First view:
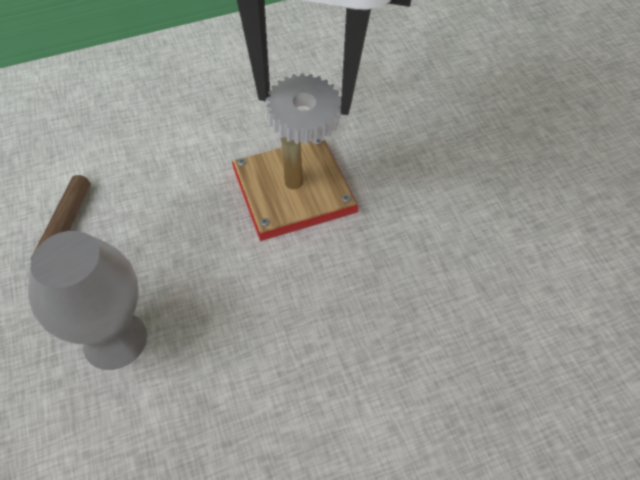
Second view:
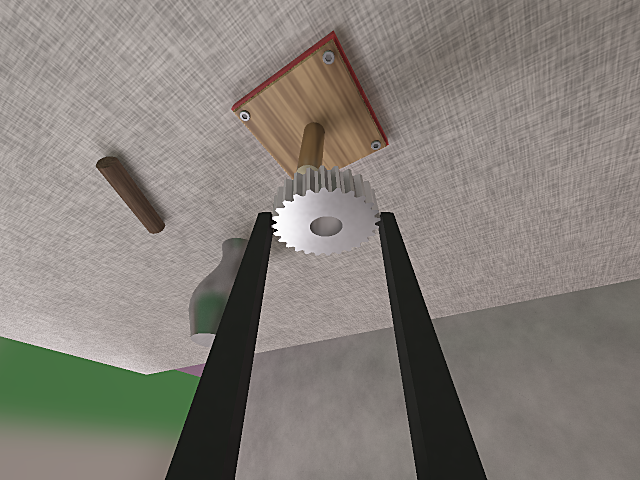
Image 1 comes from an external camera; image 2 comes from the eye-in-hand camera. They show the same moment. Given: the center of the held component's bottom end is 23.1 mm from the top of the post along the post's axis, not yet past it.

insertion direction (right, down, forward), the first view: [0.02, 0.58, 0.81]
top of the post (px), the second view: [308, 175]
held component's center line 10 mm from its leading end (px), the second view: [325, 222]
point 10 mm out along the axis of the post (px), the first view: [289, 127]
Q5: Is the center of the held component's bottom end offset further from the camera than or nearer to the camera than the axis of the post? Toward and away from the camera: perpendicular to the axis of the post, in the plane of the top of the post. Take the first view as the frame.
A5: nearer
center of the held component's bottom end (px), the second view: [324, 205]
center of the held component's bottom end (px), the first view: [303, 114]
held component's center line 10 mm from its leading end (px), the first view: [304, 104]
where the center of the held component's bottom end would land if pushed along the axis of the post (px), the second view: [326, 175]
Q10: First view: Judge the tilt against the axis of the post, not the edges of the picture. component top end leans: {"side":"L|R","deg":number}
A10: {"side":"R","deg":3}
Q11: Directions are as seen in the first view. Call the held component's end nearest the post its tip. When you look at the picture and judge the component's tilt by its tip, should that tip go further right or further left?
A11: The tip should go further right.
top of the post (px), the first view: [290, 138]
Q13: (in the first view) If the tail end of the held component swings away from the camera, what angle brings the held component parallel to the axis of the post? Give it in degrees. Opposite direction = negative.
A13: 6
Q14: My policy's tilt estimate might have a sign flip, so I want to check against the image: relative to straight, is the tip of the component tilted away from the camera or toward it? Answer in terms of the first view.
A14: The tip is tilted away from the camera.
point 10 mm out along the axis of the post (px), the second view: [306, 187]
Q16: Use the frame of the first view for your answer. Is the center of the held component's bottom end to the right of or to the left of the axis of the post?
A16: right
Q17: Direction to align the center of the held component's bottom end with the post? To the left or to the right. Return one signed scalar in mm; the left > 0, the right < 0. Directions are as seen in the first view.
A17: 9.4
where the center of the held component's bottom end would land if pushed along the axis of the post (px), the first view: [304, 140]
